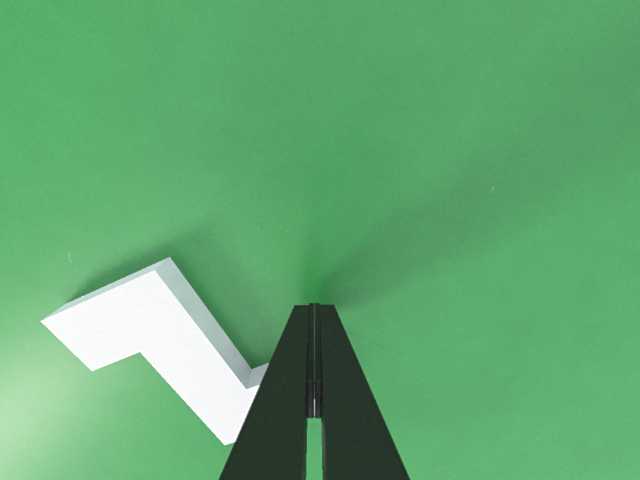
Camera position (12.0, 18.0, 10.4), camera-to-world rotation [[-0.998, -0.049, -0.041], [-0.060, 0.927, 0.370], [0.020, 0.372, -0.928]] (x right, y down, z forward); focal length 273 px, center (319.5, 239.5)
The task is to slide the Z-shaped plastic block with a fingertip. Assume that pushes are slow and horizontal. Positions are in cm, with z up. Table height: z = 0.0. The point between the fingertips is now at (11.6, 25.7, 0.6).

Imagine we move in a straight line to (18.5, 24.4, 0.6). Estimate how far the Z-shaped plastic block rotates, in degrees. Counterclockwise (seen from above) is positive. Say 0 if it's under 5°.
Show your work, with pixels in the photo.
The push goes from (314, 318) to (146, 286).
In the photo, it goes mostly left.
The center of mass is at (200, 361).
The push's line passes above the center of mass.
Pushing left, above the center of mass, turns it counterclockwise.
Answer: 20
